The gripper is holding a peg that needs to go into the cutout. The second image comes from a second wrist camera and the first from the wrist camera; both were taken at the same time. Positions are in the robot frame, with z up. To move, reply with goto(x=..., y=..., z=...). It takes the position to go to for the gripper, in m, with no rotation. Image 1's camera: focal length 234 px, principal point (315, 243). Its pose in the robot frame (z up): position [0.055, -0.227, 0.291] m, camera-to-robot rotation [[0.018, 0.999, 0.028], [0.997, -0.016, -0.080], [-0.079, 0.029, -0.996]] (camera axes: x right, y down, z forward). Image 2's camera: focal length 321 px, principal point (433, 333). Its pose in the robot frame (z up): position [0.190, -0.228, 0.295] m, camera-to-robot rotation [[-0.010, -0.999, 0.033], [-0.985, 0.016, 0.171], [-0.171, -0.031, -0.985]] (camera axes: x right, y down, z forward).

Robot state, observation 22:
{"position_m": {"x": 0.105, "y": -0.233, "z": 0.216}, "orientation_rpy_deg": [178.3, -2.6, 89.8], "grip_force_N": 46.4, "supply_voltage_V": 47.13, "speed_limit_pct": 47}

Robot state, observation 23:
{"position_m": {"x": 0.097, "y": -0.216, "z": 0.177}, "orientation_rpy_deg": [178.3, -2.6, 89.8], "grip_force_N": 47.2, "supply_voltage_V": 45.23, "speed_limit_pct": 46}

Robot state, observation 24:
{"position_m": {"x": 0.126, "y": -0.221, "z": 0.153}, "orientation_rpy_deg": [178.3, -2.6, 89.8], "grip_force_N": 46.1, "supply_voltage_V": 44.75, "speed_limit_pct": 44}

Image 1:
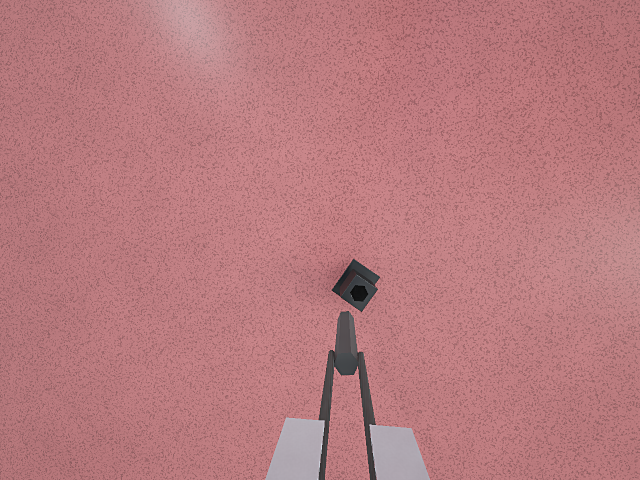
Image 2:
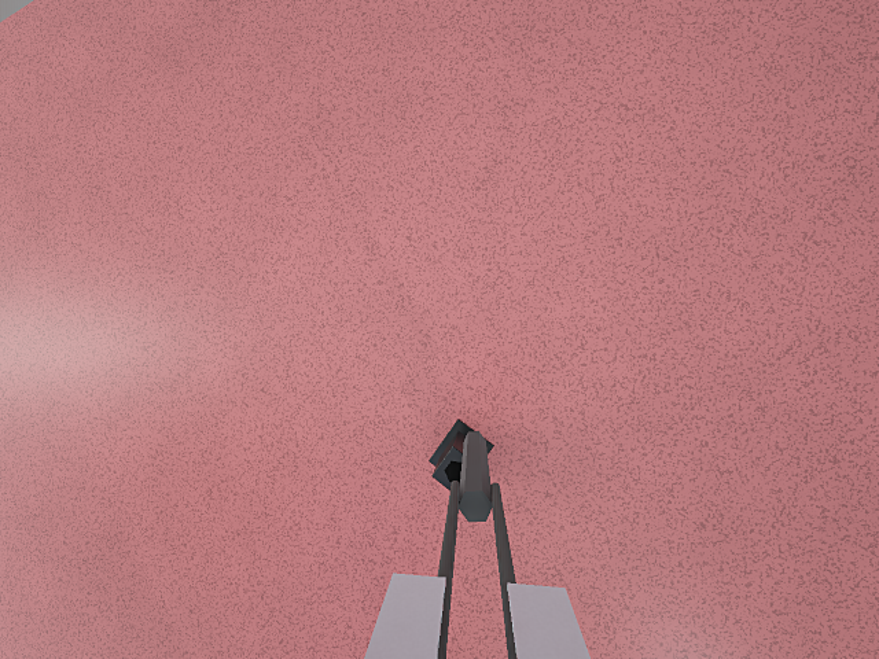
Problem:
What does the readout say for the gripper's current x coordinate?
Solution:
0.126 m
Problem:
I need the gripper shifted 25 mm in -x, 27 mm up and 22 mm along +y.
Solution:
goto(x=0.101, y=-0.199, z=0.180)
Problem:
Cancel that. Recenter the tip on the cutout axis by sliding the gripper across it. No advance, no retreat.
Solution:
goto(x=0.104, y=-0.209, z=0.153)
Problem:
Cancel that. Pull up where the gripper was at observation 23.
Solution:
{"x": 0.097, "y": -0.216, "z": 0.177}
